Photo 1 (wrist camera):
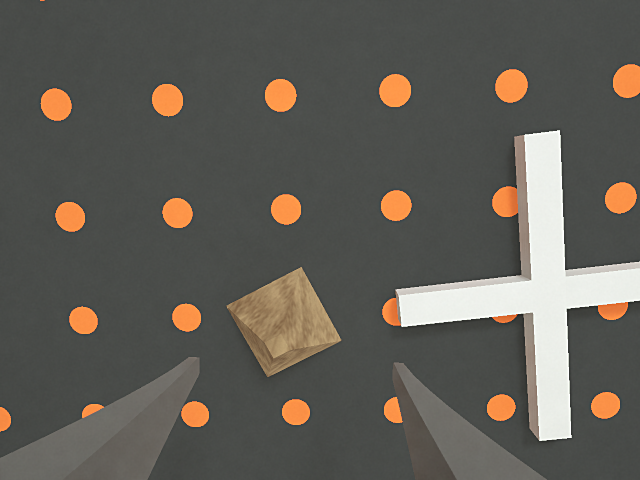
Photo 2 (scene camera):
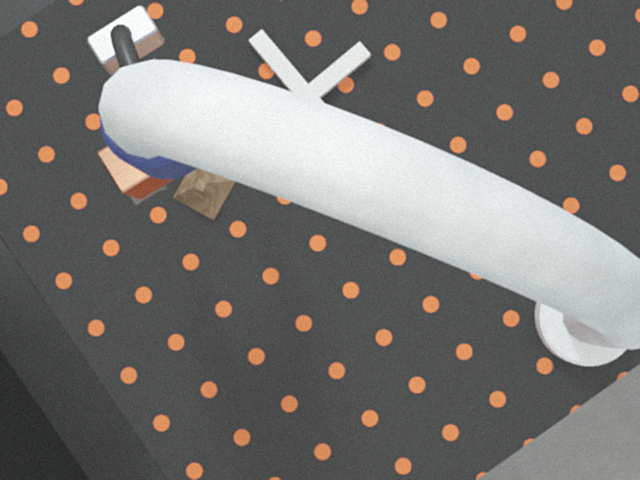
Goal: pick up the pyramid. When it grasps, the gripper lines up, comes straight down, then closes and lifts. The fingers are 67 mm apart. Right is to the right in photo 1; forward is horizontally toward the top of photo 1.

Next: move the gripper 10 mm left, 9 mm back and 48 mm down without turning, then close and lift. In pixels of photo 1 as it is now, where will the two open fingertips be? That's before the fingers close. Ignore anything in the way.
(209, 336) and (354, 340)

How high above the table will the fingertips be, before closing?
21 mm

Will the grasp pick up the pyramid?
No

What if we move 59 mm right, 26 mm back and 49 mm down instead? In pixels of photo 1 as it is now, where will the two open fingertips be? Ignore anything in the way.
(359, 372) and (503, 376)

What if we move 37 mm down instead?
(224, 326) and (380, 330)

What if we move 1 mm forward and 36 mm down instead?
(224, 326) and (380, 330)

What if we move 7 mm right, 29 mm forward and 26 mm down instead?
(233, 266) and (402, 270)
